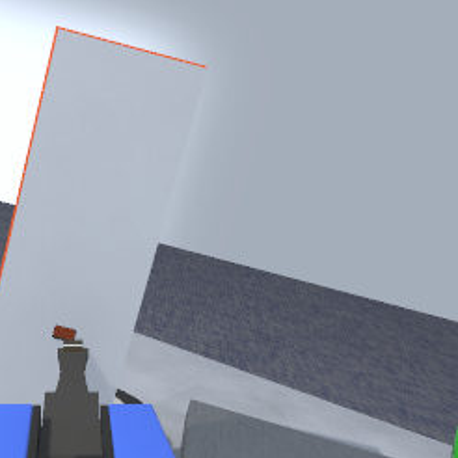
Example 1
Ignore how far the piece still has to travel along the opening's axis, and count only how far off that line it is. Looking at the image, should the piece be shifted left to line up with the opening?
Yes

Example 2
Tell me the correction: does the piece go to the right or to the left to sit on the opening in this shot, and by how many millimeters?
To the left, 2.1 millimeters

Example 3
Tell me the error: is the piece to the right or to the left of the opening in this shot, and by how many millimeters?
To the right, 2.1 millimeters

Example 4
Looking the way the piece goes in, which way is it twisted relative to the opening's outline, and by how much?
Counterclockwise, 14°

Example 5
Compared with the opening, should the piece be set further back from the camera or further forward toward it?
Further forward
